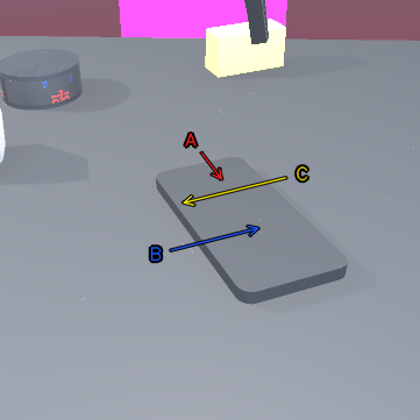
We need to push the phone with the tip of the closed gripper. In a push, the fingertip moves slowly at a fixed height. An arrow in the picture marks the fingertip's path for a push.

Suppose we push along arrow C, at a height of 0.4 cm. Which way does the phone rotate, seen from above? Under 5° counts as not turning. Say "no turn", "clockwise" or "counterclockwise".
counterclockwise
